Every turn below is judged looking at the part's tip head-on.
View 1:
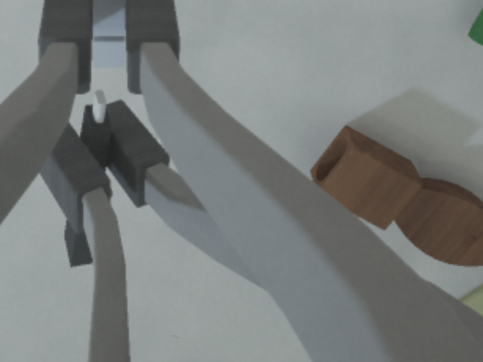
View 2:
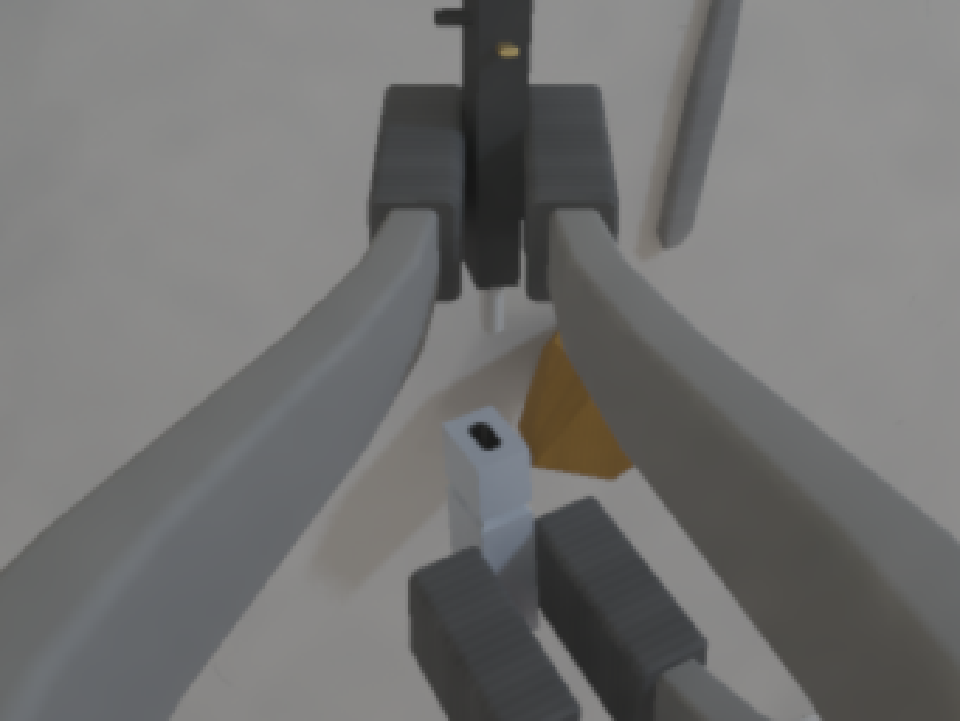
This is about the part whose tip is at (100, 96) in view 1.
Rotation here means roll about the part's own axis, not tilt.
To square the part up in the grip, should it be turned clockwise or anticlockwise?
Anticlockwise

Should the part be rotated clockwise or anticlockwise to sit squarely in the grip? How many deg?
Anticlockwise, 13.7°
